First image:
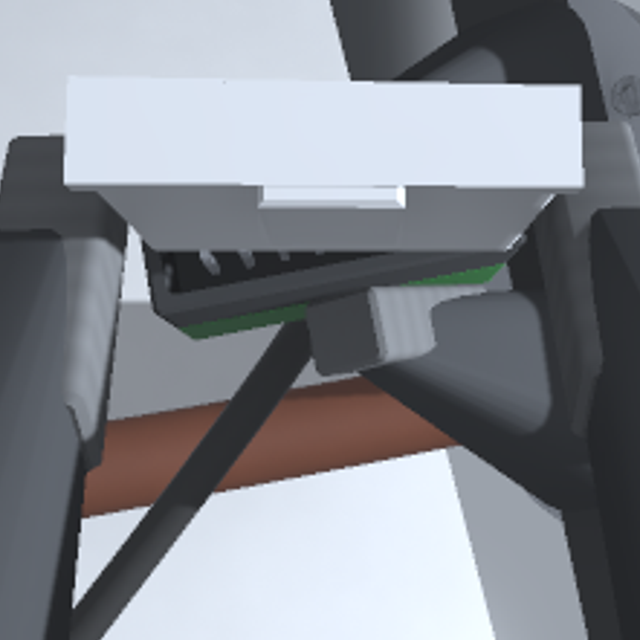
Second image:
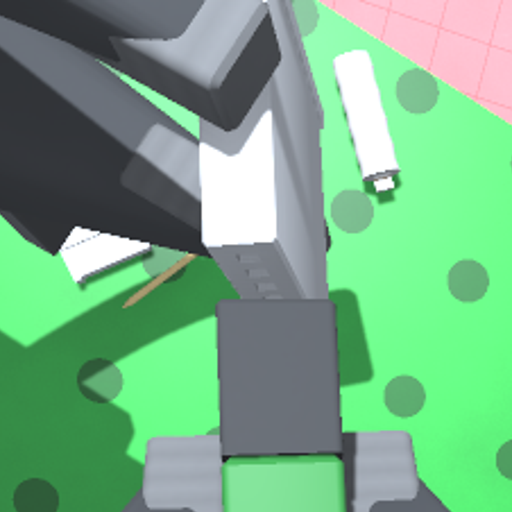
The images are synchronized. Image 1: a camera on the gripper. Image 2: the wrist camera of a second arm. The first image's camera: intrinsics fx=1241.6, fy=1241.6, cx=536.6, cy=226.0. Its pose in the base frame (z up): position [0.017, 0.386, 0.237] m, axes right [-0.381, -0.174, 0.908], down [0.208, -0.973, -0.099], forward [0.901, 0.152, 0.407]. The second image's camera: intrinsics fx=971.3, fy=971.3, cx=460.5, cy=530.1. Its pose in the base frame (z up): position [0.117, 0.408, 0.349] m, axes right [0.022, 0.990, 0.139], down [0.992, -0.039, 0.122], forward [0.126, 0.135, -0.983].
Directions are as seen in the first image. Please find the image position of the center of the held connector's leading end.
(335, 215)

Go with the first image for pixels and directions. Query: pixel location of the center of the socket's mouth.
(335, 227)

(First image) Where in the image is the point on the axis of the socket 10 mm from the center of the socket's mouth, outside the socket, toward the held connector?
(334, 203)

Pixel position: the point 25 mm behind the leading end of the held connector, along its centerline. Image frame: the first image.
(331, 137)

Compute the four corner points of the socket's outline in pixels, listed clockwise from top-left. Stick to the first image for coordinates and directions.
(154, 223), (493, 161), (508, 230), (167, 296)

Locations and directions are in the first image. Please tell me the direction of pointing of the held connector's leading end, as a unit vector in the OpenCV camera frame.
[-0.15, 0.17, 0.97]

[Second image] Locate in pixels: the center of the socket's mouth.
(278, 358)

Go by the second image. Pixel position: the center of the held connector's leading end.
(276, 305)

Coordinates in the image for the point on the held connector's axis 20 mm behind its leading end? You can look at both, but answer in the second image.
(267, 89)

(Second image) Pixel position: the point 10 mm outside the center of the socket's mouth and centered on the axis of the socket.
(273, 248)

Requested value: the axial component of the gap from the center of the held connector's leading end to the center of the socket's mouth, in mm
4.8 mm

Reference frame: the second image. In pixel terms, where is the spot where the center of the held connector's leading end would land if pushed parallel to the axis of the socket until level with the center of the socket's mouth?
(279, 358)

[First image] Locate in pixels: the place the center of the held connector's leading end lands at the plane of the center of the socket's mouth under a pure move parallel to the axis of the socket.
(335, 226)

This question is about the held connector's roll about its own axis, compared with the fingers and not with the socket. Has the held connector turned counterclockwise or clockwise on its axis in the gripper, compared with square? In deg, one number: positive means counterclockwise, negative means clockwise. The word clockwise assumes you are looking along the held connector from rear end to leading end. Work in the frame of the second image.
-2

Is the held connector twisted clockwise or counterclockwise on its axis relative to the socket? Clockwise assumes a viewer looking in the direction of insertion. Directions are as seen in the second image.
Clockwise

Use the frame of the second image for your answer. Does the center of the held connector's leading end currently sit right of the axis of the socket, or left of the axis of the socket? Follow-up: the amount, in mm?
Right, 0.1 mm

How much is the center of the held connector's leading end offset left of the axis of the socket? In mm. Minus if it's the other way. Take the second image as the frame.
-0.1

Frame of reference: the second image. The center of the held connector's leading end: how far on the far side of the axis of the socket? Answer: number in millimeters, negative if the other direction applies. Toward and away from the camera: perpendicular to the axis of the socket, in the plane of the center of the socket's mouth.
0.0
